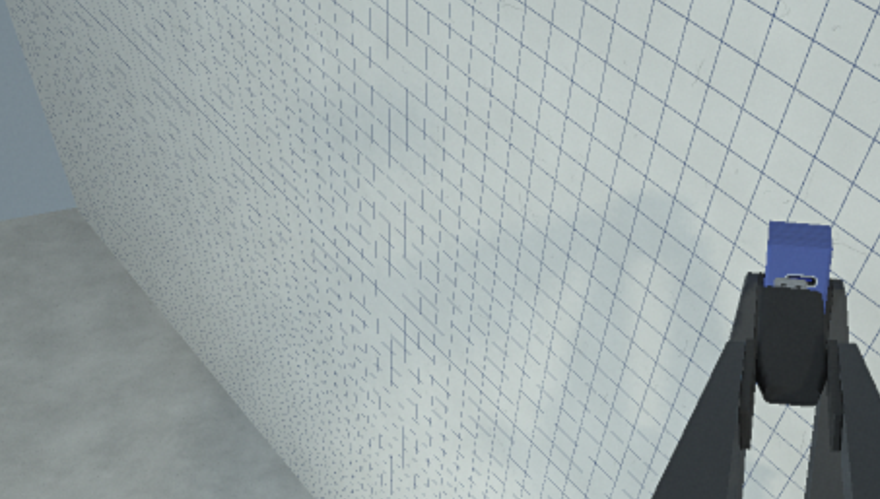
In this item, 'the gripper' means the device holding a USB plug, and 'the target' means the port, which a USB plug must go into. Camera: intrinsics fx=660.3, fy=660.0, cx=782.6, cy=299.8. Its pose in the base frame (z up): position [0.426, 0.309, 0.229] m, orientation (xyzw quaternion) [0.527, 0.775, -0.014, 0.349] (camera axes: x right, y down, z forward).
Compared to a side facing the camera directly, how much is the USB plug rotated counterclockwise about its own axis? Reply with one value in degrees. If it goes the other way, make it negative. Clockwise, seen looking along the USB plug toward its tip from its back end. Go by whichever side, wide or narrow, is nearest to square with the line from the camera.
-8.1

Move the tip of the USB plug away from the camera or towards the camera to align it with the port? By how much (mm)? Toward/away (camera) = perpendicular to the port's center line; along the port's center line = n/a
away, 11.8 mm

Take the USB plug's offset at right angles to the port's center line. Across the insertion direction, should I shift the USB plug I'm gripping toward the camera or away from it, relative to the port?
I should shift it away from the camera.

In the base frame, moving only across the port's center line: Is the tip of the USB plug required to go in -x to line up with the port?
no

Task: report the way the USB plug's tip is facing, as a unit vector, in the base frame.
[-0.10, -0.58, -0.81]

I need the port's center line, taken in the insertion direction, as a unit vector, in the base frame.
[0.00, -0.55, -0.83]

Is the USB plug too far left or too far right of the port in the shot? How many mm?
Left, 2.8 mm

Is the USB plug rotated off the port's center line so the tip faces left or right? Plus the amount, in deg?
left, 0.8°

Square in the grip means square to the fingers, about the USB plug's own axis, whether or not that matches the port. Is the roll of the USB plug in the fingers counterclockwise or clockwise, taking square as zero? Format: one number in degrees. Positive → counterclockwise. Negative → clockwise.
-7.3

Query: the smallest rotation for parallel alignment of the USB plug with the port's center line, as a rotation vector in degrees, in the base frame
[2, -5, 3]

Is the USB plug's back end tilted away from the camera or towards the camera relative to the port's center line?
away
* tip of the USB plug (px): (790, 281)
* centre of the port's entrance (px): (800, 280)
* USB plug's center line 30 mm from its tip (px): (791, 365)
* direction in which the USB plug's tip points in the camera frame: [0.00, -0.62, 0.78]
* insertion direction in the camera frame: [0.02, -0.53, 0.85]
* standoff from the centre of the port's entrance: 20.4 mm
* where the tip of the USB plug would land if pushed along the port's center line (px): (791, 244)
